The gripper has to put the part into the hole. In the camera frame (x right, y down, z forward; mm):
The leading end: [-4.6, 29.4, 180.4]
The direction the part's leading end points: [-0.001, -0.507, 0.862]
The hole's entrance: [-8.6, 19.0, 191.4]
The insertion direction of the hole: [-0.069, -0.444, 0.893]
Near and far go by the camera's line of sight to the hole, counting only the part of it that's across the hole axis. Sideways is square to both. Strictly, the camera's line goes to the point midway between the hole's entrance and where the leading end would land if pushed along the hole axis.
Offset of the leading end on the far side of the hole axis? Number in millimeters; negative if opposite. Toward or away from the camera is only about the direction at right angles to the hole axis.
4.5

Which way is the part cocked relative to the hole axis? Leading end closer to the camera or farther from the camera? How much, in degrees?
closer, 4 degrees

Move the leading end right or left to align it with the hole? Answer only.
left

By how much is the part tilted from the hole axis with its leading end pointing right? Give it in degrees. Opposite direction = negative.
4
